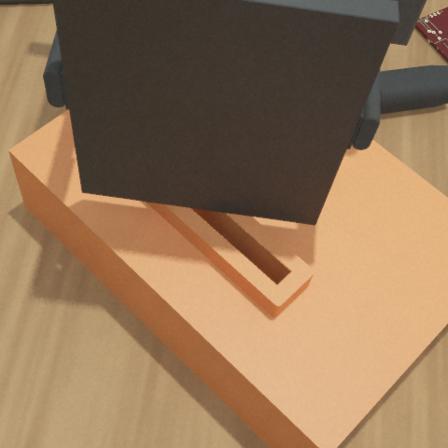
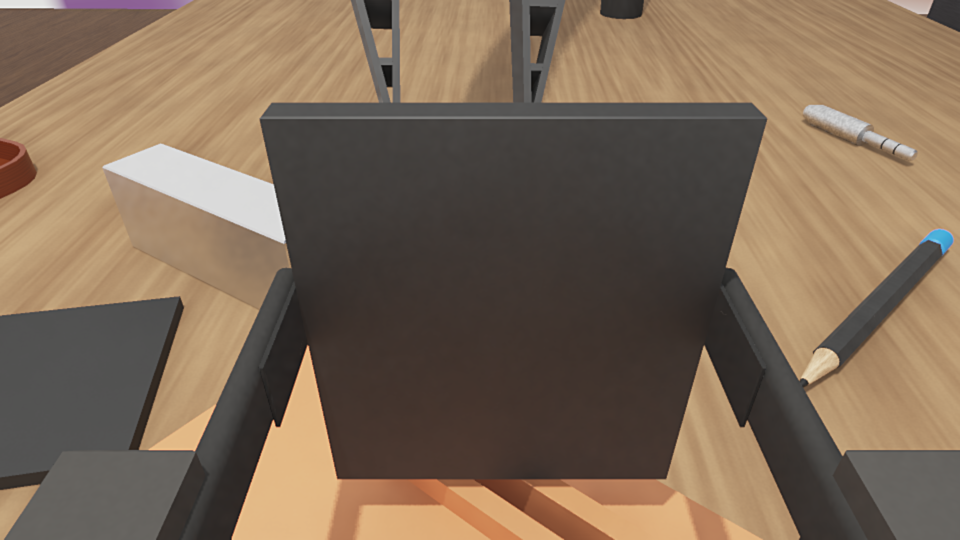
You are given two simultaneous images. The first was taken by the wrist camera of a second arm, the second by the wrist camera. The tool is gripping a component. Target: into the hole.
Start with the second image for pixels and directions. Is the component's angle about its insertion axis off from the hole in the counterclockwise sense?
Yes.
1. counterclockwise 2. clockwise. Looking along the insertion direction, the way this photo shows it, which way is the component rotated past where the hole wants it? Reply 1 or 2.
1
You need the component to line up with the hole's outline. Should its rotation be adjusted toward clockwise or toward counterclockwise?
It should be adjusted toward clockwise.
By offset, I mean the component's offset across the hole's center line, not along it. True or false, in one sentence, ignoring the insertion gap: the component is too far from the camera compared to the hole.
True, it is too far from the camera.
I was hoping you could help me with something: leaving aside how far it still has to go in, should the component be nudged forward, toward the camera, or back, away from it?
forward
